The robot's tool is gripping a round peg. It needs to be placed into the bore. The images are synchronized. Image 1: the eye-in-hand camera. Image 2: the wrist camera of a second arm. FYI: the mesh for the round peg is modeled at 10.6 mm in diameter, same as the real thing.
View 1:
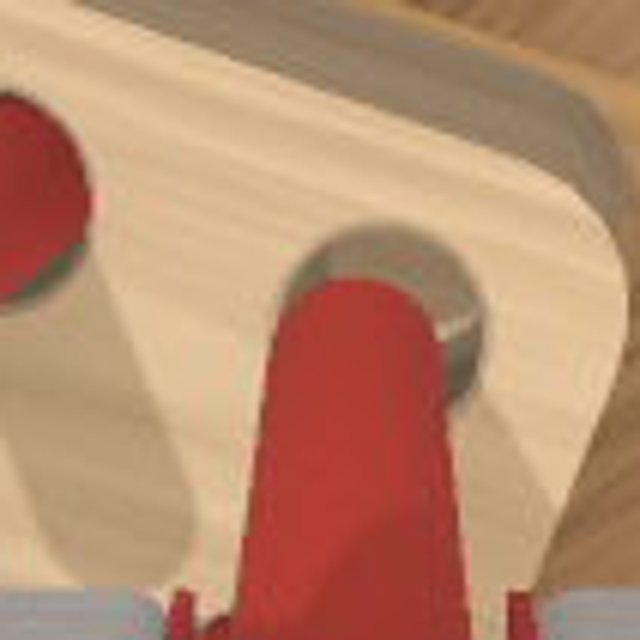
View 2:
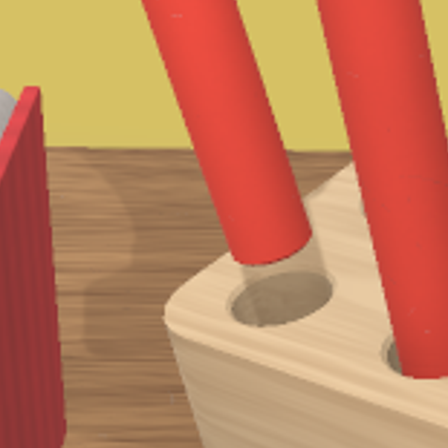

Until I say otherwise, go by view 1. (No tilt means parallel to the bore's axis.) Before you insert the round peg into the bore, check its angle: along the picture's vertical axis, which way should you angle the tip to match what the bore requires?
Down
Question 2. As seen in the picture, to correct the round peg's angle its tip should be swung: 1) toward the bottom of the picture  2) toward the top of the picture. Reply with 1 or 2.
1
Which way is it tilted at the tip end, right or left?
left
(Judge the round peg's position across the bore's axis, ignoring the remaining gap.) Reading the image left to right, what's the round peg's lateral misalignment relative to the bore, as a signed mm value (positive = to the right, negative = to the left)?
-0.8 mm
